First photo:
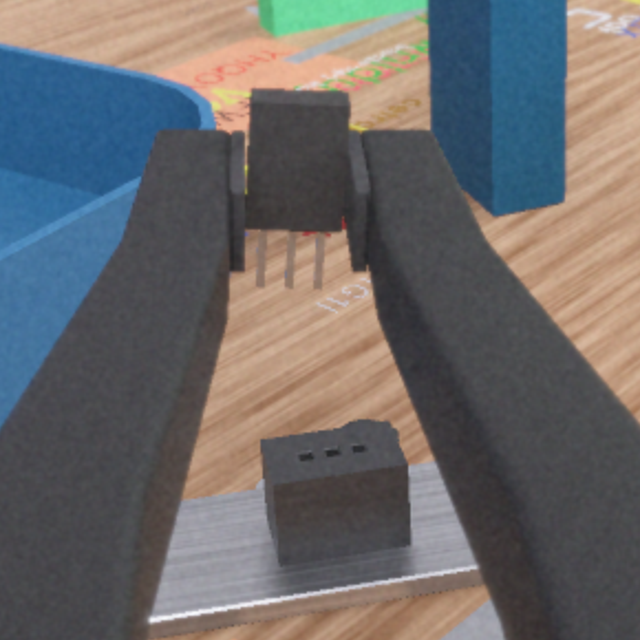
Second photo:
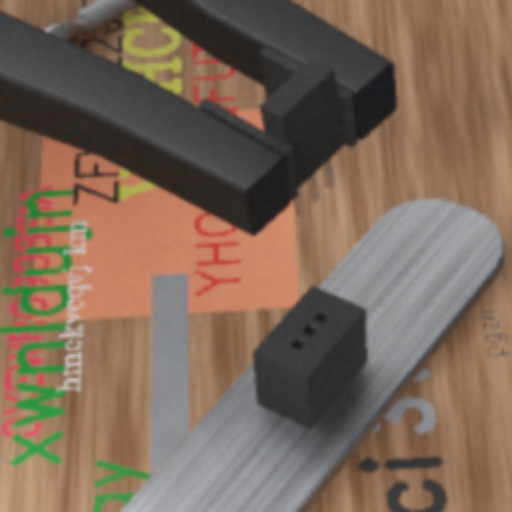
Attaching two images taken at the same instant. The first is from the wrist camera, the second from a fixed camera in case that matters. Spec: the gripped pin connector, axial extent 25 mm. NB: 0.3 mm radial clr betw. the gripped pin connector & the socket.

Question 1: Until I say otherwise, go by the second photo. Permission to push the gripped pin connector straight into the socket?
No. Swing the gripped pin connector's top 4° right and 5° away from the camera, pivoting on its tip. Roll it 8° counterclockwise, as seen from its top. Move the gripped pin connector 1.9 mm left and 3.7 mm toward the camera. Then slide it straight in.
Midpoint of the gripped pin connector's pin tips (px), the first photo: [288, 286]
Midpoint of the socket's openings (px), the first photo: [332, 451]
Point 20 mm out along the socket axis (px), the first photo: [323, 316]
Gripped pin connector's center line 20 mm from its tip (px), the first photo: [298, 133]
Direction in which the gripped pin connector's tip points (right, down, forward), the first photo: [-0.04, 0.91, 0.40]
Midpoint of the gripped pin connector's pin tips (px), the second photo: [315, 199]
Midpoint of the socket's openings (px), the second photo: [309, 330]
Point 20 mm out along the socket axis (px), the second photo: [305, 241]
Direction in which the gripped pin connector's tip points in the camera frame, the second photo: [0.13, 0.59, 0.79]
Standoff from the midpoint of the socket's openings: 25.2 mm
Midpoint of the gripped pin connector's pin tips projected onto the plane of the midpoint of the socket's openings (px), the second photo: [320, 312]
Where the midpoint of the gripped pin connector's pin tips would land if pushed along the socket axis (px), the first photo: [302, 458]
